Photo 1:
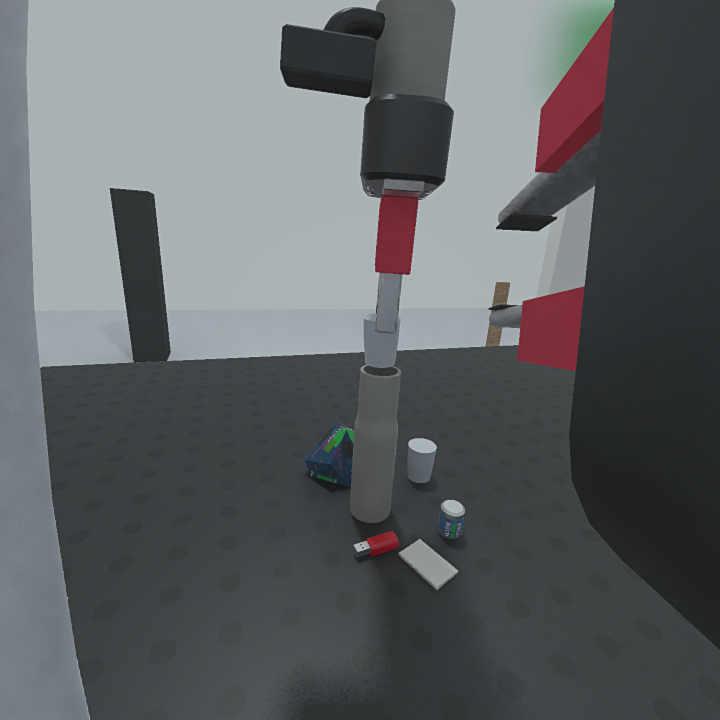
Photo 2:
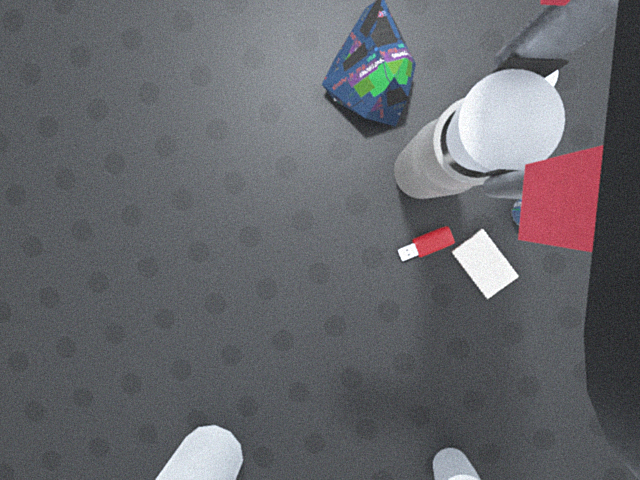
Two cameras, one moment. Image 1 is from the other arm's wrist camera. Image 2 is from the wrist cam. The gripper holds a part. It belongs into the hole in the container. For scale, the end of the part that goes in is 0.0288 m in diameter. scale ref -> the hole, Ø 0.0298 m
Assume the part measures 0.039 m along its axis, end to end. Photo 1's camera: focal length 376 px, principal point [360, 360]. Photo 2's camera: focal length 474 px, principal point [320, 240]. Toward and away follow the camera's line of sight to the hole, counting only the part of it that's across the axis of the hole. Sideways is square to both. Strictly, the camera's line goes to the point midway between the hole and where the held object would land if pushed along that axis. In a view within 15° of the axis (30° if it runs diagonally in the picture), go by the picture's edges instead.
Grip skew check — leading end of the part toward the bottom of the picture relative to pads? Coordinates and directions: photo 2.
no
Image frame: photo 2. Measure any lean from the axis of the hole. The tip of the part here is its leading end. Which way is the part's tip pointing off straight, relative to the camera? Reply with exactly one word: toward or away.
away
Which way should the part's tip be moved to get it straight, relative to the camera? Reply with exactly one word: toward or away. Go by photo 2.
toward
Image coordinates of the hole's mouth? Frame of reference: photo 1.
[380, 370]
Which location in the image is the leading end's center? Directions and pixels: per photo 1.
[380, 362]
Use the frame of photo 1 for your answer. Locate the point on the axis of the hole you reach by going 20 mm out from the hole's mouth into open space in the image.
[382, 347]
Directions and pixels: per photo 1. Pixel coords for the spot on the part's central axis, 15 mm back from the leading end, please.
[380, 345]
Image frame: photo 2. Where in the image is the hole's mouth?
[478, 140]
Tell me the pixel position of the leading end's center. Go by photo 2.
[480, 137]
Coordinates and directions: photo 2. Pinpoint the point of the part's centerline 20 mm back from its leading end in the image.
[494, 130]
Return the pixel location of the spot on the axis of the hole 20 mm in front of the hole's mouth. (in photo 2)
[493, 131]
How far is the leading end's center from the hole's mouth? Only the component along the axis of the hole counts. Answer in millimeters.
7 mm
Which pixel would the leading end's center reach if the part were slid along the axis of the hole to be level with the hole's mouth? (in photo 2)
[475, 139]
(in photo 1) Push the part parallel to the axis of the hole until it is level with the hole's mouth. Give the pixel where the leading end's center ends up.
[379, 369]
